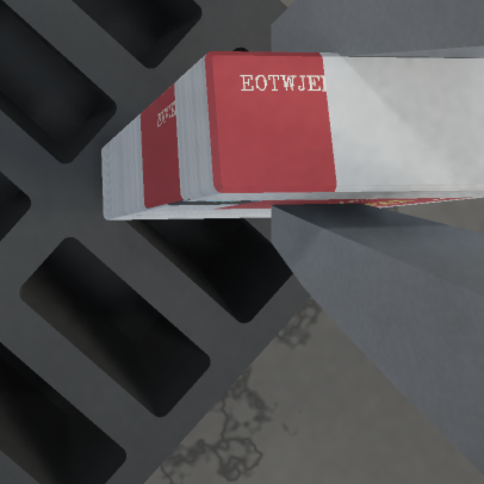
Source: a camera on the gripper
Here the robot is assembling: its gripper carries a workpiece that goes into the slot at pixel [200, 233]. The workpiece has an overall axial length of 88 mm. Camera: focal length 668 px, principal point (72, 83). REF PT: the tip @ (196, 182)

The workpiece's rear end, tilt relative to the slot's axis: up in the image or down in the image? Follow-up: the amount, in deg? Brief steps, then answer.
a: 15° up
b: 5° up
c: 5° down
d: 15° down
Tip at (196, 182)
50 mm back along its center line: (276, 156)
If it were straight, that would be at (259, 230)
The difference has a component of 71.4 px up in the image
At about 5.41 px/mm, that's 71.4 / 5.41 = 13.2 mm
Its rear end leans asin(13.2 / 50) = 15° that way, so its tip points down in the image
Answer: a
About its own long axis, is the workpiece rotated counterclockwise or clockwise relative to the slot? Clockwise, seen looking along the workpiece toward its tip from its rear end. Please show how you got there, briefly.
Across its tip, its midline runs from (194, 149) to (199, 215)
Matched to the slot, that would run from (216, 157) to (176, 207)
So it's rolled about 42° counterclockwise
Answer: Counterclockwise
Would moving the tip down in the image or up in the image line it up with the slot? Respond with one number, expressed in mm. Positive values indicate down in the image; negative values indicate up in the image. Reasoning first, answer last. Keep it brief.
Tip at (196, 182), slot at (200, 233)
Gap along the axis ≈ 6.4 mm
Pushed straight in, it lands at (191, 177)
Its miss has a component of 55.6 px up in the image
Scale that way ≈ 3.72 px/mm
Offset = 55.6 / 3.72 = 14.9 mm
Answer: 14.9
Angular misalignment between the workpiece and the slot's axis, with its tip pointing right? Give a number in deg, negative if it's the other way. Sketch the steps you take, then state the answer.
Tip at (196, 182)
50 mm back along its center line: (276, 156)
If it were straight, that would be at (259, 230)
The difference has a component of 19.8 px right
At about 5.36 px/mm, that's 19.8 / 5.36 = 3.7 mm
Its rear end leans asin(3.7 / 50) = 4° that way, so its tip points left
Answer: -4
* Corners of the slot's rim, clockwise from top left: (154, 137), (298, 267), (244, 327), (100, 198)
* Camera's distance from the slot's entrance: 18.7 cm
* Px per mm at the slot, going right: 3.7
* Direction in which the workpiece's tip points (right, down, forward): [-0.11, 0.24, 0.96]
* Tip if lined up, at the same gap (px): (206, 239)
